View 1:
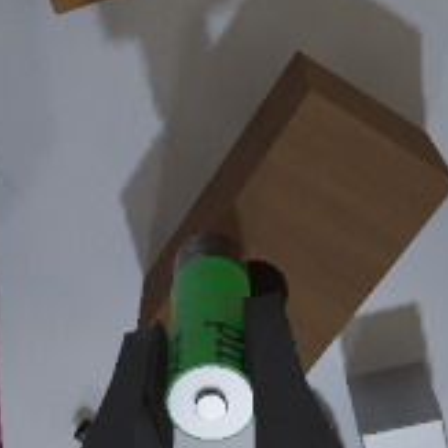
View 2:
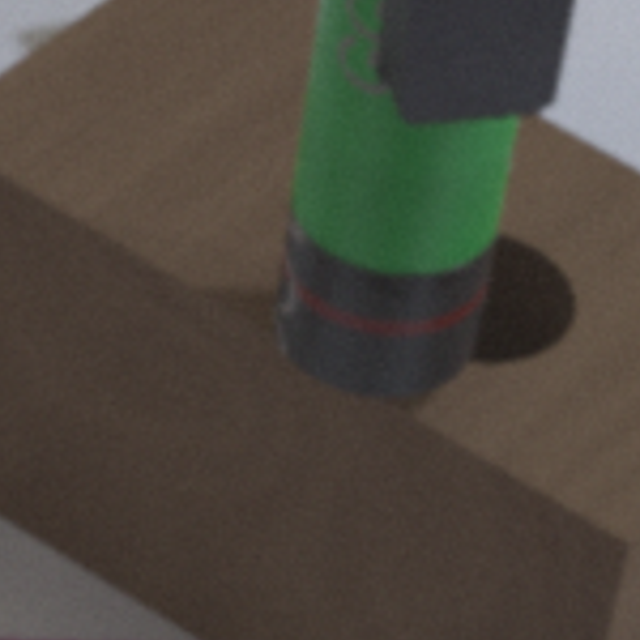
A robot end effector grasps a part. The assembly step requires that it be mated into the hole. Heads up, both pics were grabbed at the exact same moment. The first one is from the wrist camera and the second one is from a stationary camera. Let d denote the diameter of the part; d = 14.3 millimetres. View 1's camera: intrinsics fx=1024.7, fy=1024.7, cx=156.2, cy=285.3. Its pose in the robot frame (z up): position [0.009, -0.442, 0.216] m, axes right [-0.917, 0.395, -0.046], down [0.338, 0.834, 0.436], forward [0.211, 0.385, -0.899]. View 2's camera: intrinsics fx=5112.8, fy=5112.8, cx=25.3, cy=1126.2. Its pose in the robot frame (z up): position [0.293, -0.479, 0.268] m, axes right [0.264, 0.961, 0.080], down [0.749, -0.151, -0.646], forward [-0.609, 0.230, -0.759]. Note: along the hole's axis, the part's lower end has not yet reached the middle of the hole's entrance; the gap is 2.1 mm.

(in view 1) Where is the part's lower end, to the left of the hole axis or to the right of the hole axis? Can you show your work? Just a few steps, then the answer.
Leading end at (210, 265), hole at (251, 292)
Gap along the axis ≈ 2.1 mm
Pushed straight in, it lands at (210, 260)
Its miss has a component of 39.2 px to the left
Scale that way ≈ 5.06 px/mm
Offset = 39.2 / 5.06 = 7.7 mm
So: Left

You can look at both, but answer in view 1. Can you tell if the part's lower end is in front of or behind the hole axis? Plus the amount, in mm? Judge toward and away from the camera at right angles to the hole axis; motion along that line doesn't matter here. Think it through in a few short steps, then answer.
View 1: leading end at (210, 265), hole at (251, 292)
View 2: leading end at (373, 333), hole at (474, 295)
Let g be the gap along the axis, d the offset away from view 1's camera, and s the offset to the right in view 1
s ≈ -7.7 mm
In view 1 it looks -6.0 mm out along the axis: 0.44 g + 0.9 d + 0.04 s = -6.0
In view 2 it looks -3.8 mm out along the axis: 0.77 g + 0.07 d + 0.63 s = -3.8
Solving: g = 2.0 mm, d = -7.3 mm
So: In front, 7.3 mm

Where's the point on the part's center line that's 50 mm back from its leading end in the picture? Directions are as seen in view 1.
(211, 403)

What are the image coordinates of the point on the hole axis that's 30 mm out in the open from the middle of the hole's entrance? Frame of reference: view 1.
(257, 369)

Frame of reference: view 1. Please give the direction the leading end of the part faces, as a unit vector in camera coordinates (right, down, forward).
[0.05, -0.44, 0.90]

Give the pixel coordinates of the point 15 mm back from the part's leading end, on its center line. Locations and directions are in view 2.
(402, 164)

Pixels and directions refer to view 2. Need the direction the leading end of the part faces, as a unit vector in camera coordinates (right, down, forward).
[-0.08, 0.65, 0.76]

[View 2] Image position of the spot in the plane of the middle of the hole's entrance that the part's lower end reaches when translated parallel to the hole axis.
(369, 355)

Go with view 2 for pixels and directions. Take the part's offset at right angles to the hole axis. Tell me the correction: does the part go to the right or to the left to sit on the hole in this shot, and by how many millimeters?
To the right, 6.6 millimeters

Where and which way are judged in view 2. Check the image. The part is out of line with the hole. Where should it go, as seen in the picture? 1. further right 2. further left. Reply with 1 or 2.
1
